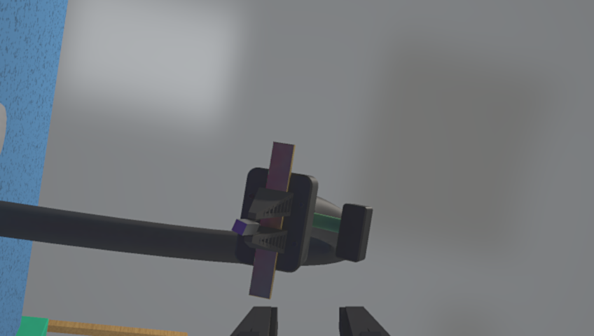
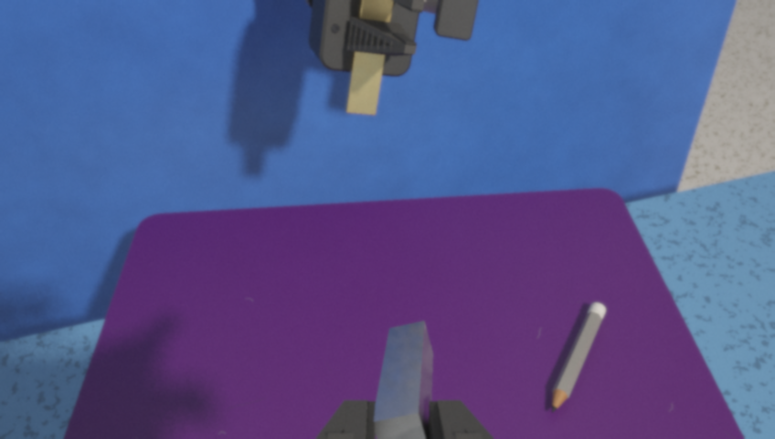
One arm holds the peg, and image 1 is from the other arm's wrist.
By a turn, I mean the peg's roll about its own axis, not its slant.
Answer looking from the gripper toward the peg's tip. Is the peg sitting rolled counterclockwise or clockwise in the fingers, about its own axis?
Counterclockwise
